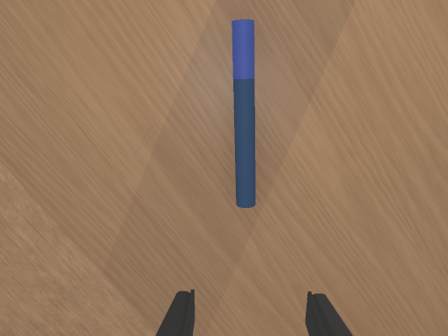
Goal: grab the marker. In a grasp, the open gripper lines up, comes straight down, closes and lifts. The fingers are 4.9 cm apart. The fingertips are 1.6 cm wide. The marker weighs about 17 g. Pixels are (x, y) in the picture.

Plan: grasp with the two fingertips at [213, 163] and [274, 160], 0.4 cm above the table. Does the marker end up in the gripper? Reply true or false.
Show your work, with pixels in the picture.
Way in: clear.
The fingers overlap it by 1.2 cm from their tips.
Width at the pads: 1.5 cm
Once gripped, the pads press on it head-on.
Weight: about 17 g
Center of mass: [244, 118], 3.6 cm horizontally from the middle of where it's gripped
The pads can hold that.
Answer: true
